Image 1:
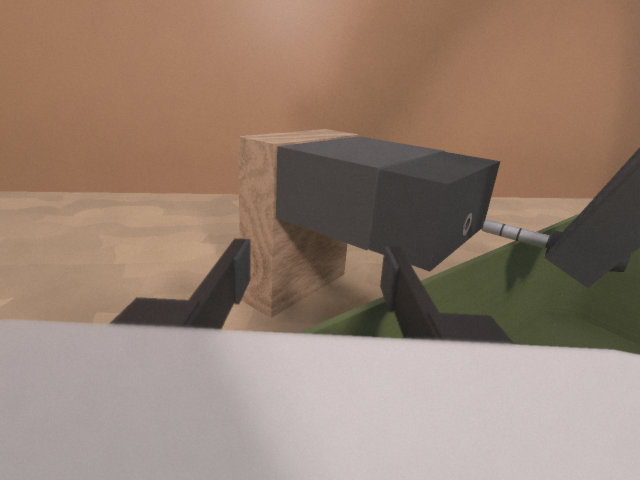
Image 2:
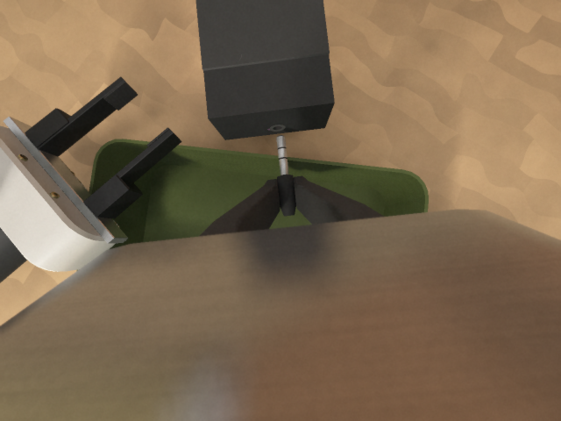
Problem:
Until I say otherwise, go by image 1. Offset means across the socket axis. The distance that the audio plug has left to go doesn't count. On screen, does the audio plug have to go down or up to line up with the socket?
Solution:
Down
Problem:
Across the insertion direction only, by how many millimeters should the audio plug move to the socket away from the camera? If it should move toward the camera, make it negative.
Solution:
-1 mm
